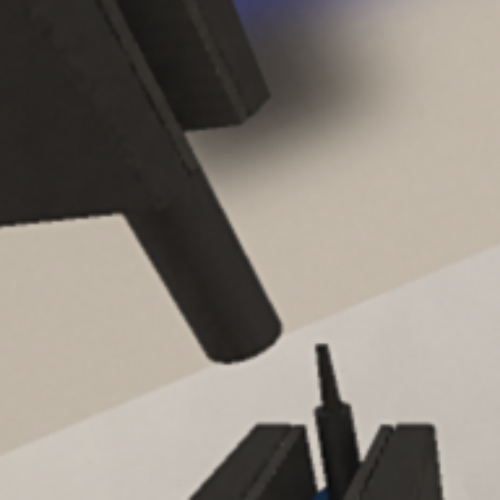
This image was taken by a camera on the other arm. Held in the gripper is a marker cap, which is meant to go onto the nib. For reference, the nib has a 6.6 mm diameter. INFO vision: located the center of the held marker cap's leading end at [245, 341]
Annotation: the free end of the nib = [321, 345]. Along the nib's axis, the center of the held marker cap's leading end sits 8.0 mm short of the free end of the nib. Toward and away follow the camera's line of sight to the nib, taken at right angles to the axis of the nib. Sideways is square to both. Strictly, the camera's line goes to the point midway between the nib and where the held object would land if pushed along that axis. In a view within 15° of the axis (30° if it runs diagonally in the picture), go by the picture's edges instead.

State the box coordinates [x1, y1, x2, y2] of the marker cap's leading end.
[207, 318, 283, 365]
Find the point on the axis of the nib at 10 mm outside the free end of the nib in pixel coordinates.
[310, 283]
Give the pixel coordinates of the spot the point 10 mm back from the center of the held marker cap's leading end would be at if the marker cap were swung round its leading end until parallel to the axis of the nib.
[230, 269]
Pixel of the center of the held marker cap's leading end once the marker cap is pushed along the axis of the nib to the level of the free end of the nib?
[257, 394]
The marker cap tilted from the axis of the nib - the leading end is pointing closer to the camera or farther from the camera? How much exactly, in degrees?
9 degrees farther
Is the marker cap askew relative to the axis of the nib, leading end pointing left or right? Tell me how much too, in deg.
14 degrees right
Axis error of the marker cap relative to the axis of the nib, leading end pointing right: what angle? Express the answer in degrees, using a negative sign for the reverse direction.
14
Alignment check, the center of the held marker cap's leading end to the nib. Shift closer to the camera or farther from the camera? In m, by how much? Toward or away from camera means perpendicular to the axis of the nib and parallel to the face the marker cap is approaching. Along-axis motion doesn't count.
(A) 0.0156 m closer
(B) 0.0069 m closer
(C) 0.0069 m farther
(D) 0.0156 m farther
D
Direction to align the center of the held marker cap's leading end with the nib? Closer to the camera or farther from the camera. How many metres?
0.0156 m farther
